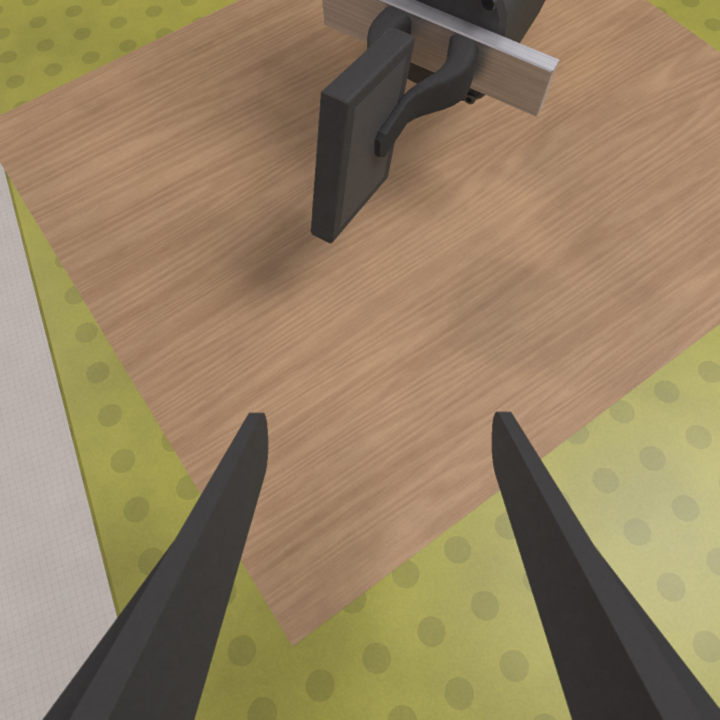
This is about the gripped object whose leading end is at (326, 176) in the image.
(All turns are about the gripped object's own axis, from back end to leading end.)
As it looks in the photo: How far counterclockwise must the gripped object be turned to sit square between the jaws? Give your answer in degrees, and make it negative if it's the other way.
0
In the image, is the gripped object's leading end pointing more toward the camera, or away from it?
Toward
